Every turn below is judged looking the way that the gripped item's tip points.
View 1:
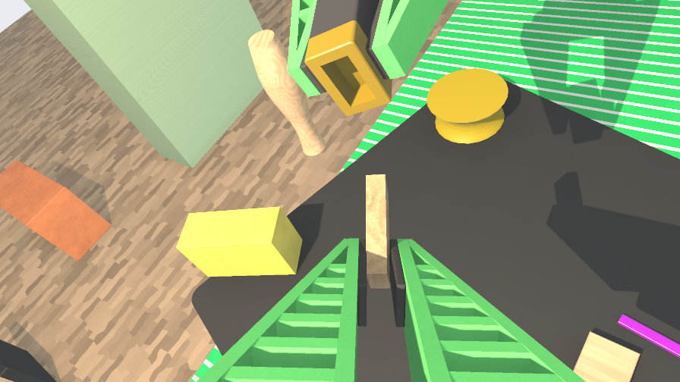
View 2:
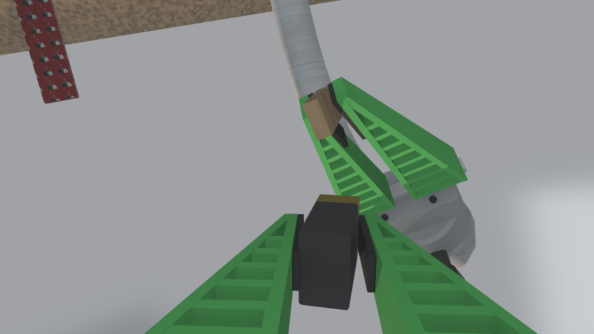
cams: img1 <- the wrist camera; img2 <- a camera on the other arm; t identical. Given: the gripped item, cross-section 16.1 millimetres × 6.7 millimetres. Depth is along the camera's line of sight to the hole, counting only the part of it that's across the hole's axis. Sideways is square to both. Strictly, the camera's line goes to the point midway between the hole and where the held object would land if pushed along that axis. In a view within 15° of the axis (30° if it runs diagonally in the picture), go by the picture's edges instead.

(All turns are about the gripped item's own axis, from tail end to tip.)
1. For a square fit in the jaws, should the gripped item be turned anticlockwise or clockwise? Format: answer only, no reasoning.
Clockwise
